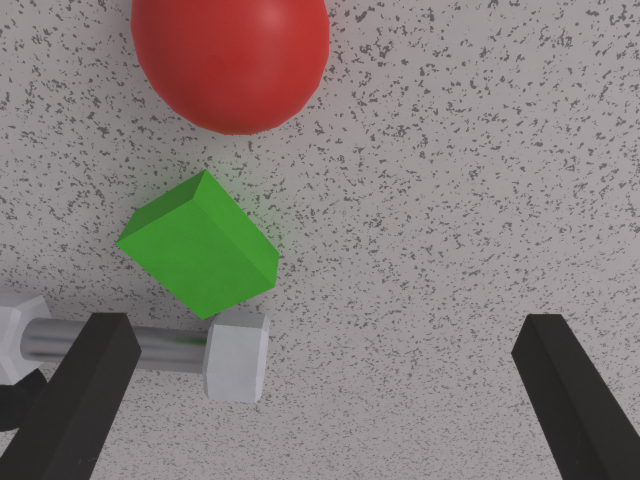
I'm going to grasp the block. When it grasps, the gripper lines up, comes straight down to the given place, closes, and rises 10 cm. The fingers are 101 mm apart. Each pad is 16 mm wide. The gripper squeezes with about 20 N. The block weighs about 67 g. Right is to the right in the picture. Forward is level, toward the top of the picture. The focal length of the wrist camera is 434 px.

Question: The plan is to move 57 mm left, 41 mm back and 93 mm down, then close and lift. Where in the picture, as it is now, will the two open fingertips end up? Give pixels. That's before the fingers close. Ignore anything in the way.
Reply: (107, 238) and (312, 239)

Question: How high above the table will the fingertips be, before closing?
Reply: 13 mm

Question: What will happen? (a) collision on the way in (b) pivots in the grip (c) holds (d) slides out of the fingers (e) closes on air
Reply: c

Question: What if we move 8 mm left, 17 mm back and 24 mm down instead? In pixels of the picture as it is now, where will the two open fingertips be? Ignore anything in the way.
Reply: (148, 308) and (453, 309)

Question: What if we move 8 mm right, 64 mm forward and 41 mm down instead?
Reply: (157, 32) and (567, 30)

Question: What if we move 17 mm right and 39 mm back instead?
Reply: (219, 414) and (537, 416)
